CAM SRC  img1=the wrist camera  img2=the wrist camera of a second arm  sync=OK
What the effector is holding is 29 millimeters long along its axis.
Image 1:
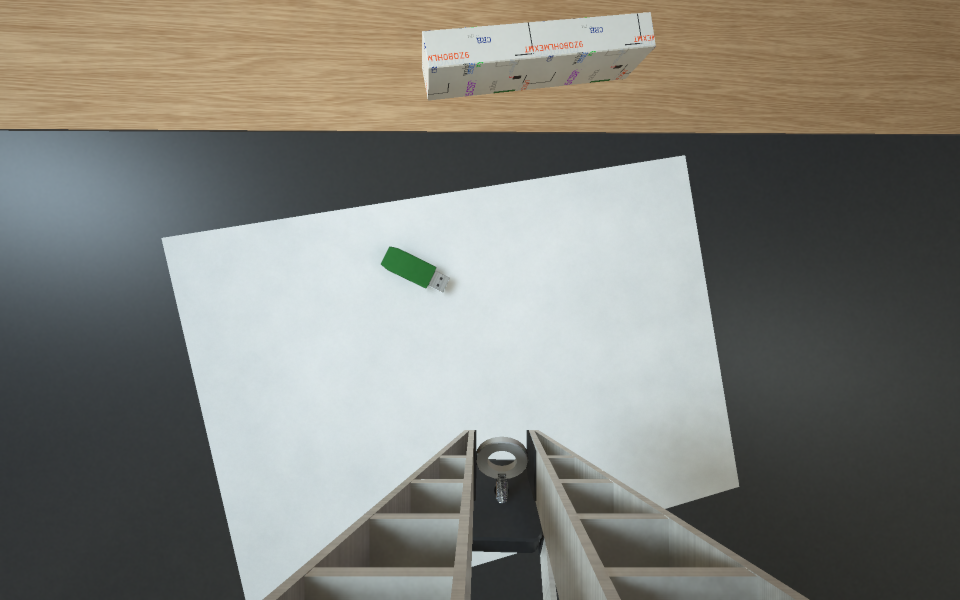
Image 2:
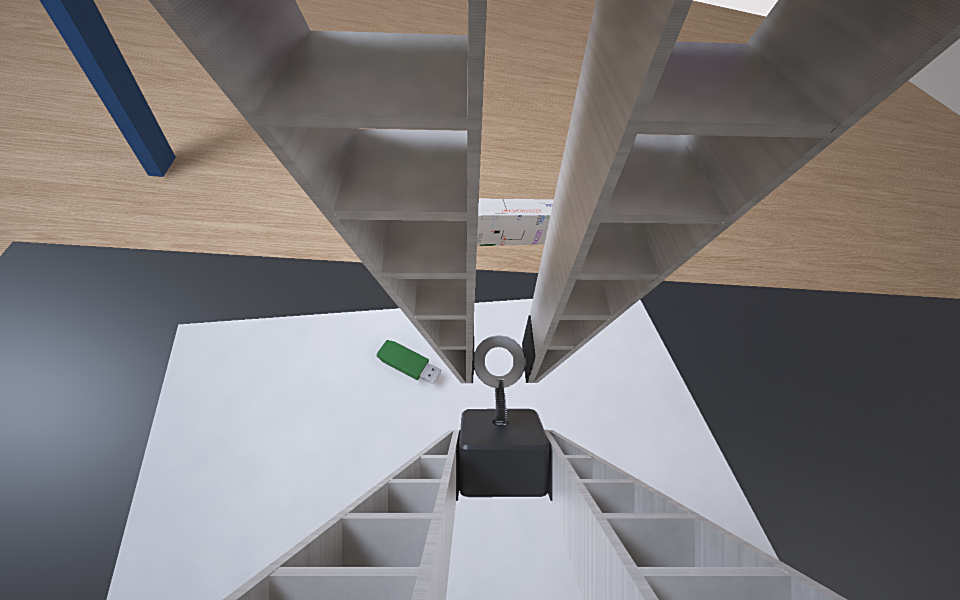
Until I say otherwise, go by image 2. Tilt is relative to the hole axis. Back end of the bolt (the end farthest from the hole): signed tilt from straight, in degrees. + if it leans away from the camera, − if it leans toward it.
18.1°

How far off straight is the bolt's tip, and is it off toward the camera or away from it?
18.1°, toward the camera

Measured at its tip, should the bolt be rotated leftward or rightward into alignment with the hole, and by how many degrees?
Leftward, 2.8°

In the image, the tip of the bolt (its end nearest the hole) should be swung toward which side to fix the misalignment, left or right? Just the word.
left

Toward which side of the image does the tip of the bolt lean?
Right

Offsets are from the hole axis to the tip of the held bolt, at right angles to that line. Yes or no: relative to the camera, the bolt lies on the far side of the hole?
No

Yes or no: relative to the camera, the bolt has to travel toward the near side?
No

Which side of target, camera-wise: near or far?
Near.
